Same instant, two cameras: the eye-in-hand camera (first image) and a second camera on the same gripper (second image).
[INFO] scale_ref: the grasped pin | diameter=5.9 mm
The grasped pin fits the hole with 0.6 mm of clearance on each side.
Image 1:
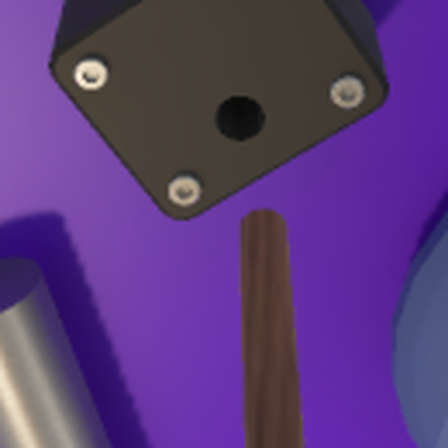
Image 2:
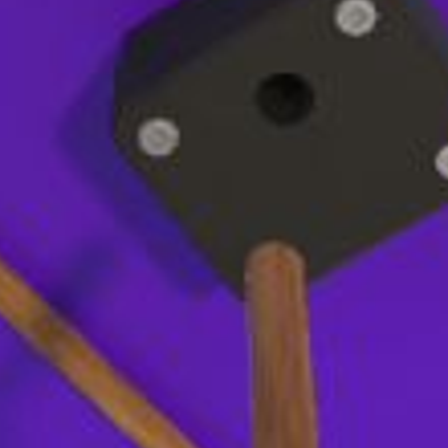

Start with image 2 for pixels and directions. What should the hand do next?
Shift the grasped pin 2.5 mm right and 2.3 mm to the near side. Then guide it straight in.

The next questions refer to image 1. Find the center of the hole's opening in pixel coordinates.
(239, 118)

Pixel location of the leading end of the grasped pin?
(262, 226)

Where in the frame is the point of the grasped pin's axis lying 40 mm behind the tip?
(273, 423)

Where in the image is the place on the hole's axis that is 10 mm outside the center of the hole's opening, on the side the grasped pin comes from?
(240, 149)

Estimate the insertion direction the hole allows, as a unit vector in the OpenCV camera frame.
[-0.02, -0.64, 0.76]

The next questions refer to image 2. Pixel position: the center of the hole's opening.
(284, 99)

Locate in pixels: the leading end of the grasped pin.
(273, 264)

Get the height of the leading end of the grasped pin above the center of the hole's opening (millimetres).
36.5 mm

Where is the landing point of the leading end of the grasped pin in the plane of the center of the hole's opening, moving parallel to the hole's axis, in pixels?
(265, 118)

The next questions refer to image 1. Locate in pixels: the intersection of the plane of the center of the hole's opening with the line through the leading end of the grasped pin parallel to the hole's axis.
(256, 102)

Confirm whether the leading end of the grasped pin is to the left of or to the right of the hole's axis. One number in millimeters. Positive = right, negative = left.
2.4

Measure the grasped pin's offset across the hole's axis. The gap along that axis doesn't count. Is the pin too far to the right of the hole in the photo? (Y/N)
Y
